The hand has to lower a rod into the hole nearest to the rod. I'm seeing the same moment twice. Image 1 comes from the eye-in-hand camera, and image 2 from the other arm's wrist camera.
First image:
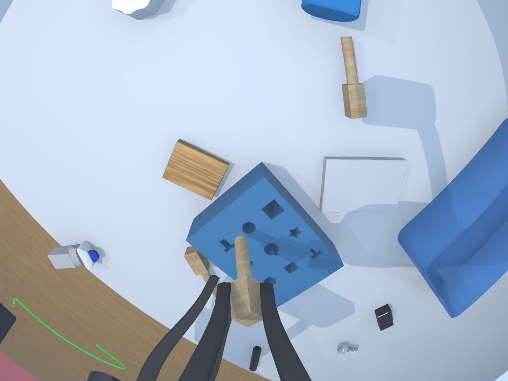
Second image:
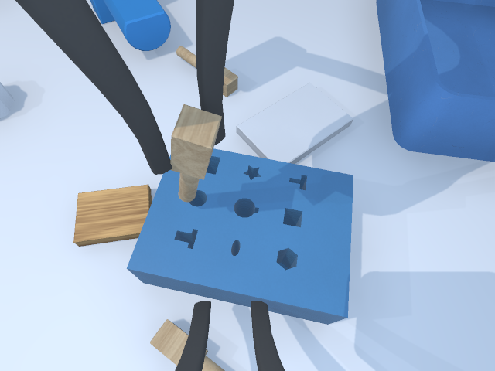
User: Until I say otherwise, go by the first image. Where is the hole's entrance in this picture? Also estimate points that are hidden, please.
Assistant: (248, 228)

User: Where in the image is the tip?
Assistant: (240, 240)

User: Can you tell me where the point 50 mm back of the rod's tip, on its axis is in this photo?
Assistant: (247, 307)

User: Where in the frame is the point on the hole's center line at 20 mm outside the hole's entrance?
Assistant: (249, 245)

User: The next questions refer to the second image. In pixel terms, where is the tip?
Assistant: (187, 193)

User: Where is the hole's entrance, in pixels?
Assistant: (197, 198)

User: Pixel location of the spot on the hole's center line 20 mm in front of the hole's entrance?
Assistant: (193, 178)

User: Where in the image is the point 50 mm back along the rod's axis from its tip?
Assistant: (195, 138)

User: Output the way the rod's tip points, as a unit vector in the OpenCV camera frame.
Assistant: [-0.21, 0.39, 0.90]

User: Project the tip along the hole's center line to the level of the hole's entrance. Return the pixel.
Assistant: (190, 205)

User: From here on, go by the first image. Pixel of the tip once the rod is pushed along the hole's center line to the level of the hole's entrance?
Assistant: (241, 229)

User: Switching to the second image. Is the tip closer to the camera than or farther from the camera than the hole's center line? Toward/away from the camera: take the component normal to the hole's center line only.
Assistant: Closer

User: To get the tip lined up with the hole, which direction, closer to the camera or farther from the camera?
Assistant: Farther

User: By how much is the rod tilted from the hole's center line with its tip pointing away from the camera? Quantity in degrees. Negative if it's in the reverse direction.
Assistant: +8

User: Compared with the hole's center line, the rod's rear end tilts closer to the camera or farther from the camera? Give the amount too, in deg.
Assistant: Closer, 8°

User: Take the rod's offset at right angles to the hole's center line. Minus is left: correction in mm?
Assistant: 4.5 mm
